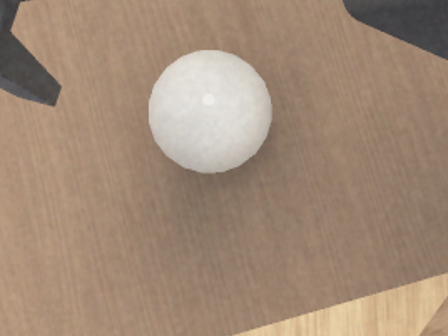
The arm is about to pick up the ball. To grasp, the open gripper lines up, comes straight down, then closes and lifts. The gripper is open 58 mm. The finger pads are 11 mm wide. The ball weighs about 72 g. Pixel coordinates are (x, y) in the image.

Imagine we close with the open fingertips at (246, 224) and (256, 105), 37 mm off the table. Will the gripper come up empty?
Yes
